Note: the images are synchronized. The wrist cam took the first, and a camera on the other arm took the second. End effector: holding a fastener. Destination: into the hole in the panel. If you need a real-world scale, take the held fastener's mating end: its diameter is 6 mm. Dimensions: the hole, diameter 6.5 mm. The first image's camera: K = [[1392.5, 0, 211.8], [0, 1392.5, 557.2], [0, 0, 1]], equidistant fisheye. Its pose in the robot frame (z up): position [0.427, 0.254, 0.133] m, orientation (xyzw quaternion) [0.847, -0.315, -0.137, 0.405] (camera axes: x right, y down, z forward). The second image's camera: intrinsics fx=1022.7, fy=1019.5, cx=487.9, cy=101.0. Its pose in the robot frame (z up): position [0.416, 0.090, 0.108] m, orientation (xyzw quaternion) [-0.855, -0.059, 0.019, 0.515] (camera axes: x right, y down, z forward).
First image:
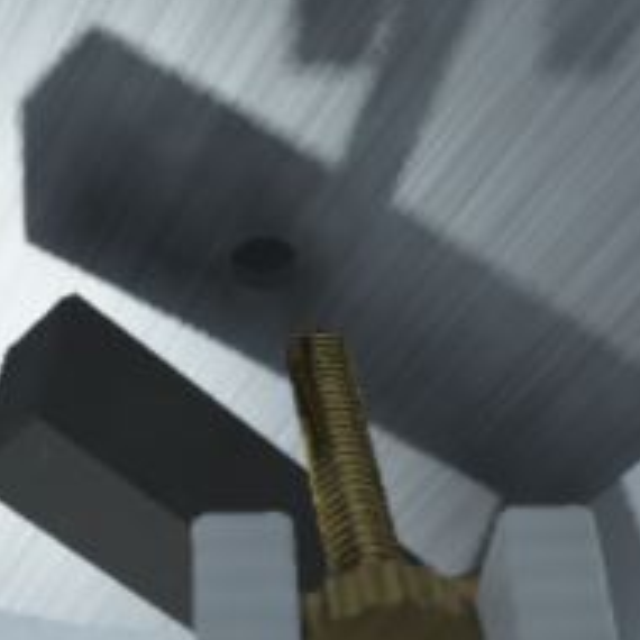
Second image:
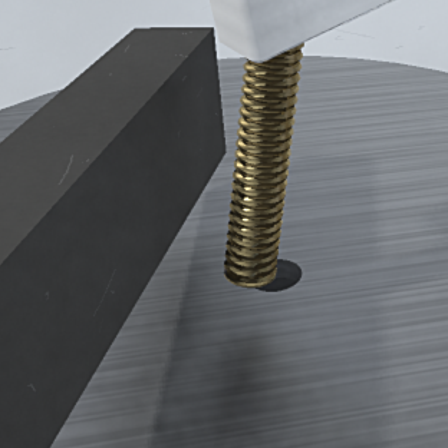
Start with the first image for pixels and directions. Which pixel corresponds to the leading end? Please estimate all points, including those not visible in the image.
(315,351)

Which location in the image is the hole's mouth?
(263,264)

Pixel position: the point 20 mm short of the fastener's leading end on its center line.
(346,481)

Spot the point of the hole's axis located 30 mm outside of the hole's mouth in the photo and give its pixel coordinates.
(282,502)

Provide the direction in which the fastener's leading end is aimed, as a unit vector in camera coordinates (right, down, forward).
[-0.07, -0.65, 0.76]

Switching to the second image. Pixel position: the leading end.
(249,274)

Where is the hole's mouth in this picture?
(275,275)

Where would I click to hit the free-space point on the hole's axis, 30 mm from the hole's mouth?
(256,54)

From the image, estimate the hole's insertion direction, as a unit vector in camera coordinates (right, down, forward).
[-0.03, 0.88, 0.47]

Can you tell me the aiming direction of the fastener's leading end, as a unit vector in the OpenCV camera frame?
[-0.18, 0.90, 0.39]

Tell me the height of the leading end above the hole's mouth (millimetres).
5.9

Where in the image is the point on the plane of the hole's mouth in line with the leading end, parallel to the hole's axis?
(253,315)

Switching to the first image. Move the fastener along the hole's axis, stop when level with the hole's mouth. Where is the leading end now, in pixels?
(311,311)

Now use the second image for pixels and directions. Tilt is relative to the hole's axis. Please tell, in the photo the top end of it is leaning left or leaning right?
right

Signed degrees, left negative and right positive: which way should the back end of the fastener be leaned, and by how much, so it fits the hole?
-10°

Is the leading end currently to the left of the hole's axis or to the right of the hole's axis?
Left

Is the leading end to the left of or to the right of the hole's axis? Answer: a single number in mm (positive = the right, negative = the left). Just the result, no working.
-2.9

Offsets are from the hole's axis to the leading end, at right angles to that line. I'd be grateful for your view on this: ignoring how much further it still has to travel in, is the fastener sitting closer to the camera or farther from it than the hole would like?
closer

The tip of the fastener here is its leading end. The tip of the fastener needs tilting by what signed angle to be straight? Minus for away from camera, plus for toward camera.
-2°

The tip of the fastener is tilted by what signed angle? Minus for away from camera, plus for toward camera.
+2°

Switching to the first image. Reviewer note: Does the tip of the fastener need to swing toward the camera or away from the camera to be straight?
The tip needs to swing 10° toward the camera.

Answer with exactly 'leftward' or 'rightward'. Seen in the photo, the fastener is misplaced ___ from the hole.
rightward

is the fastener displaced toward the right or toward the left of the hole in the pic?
toward the right
